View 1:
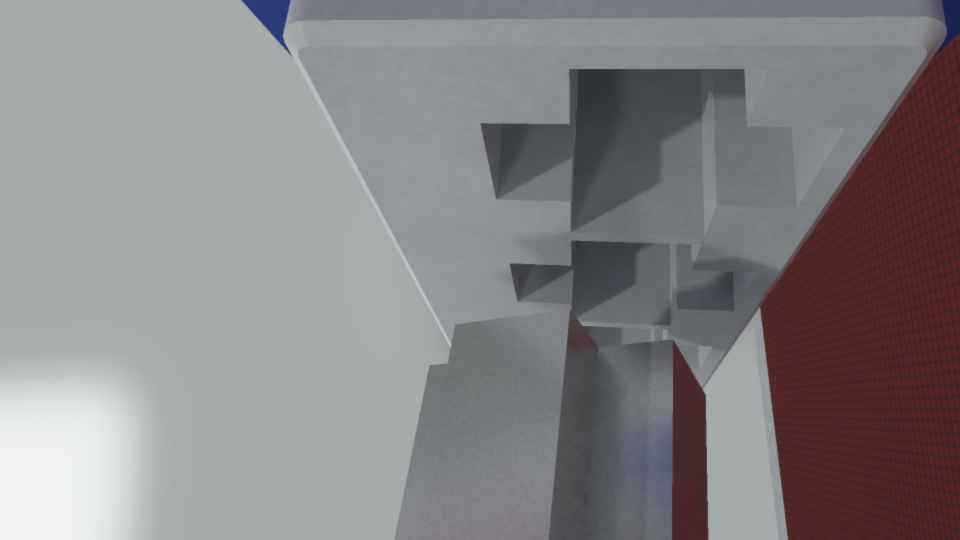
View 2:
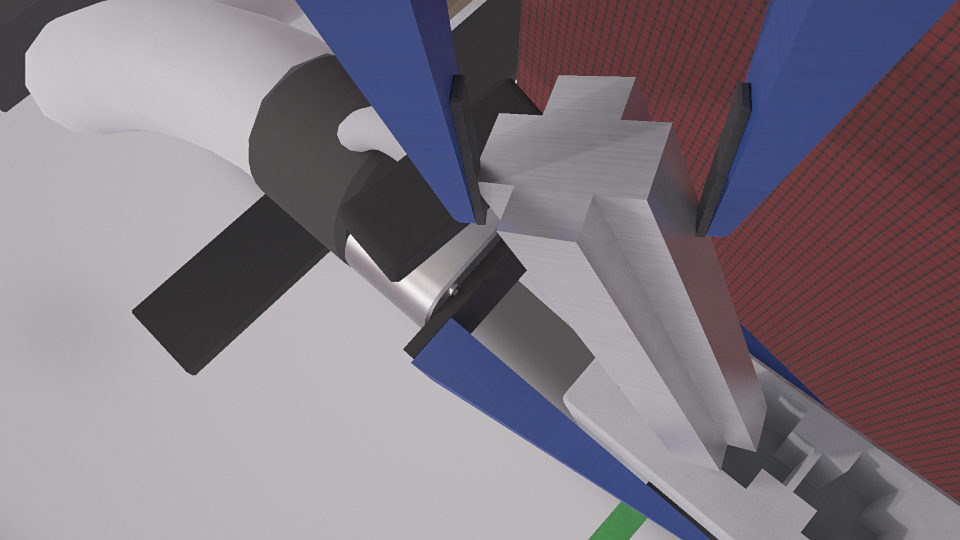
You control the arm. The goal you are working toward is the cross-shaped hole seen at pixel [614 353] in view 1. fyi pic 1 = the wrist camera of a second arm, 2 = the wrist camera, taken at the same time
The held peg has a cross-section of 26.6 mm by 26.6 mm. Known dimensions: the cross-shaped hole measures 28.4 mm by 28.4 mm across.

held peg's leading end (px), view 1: [564, 379]
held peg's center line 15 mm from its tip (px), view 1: [551, 522]
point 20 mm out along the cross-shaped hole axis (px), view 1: [611, 481]
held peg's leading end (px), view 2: [710, 416]
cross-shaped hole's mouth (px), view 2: [856, 508]
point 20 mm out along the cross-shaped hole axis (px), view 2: [874, 501]
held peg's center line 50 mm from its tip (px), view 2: [672, 346]
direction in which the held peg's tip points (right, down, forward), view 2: [0.40, 0.45, 0.80]
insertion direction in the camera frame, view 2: [0.23, 0.37, 0.90]
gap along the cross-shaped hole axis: 14.6 mm
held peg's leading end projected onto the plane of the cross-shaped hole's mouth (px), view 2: [708, 426]
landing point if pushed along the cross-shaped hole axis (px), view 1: [570, 252]
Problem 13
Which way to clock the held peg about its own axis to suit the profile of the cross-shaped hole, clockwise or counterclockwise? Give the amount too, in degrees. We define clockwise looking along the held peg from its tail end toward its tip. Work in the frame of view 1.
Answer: clockwise, 22.4 degrees
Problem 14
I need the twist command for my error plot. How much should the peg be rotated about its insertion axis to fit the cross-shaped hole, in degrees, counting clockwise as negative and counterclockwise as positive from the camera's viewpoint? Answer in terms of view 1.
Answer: -22.4°
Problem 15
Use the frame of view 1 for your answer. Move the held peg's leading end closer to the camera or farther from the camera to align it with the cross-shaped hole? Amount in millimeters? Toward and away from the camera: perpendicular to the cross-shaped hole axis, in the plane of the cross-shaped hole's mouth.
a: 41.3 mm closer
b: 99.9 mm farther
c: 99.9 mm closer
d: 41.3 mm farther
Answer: d
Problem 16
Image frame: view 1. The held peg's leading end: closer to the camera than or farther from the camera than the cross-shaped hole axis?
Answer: closer
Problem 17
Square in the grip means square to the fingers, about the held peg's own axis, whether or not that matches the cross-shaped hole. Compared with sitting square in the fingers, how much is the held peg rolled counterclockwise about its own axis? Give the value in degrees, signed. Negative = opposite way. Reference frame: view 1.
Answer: -15.3
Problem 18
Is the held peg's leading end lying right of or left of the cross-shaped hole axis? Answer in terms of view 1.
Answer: left
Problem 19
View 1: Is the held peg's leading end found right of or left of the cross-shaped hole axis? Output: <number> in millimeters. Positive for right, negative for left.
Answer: -6.3
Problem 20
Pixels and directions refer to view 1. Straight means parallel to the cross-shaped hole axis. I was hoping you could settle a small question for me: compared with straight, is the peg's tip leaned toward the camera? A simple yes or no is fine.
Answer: No
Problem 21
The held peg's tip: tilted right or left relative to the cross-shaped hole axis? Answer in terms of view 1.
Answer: right
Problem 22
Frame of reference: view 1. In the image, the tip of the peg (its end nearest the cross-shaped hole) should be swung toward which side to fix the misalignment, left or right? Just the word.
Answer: left
